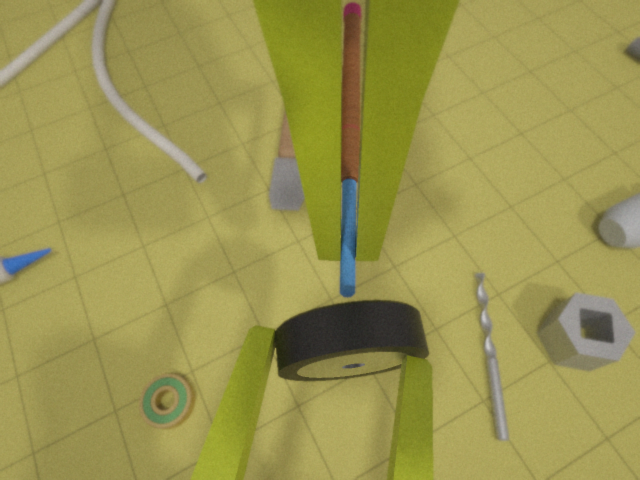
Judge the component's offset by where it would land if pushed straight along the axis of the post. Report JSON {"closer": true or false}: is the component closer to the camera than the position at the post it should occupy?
{"closer": true}

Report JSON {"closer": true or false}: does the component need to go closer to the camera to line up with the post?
{"closer": false}

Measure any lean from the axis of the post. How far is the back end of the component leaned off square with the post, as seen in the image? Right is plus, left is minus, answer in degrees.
9°
